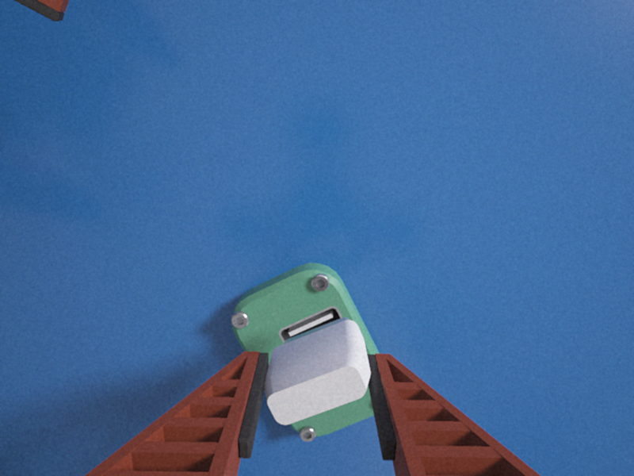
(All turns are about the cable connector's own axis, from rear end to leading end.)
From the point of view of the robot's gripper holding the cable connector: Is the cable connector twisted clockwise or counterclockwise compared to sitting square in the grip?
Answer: Counterclockwise
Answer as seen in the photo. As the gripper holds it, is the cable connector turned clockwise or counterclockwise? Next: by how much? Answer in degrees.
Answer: Counterclockwise, 24°
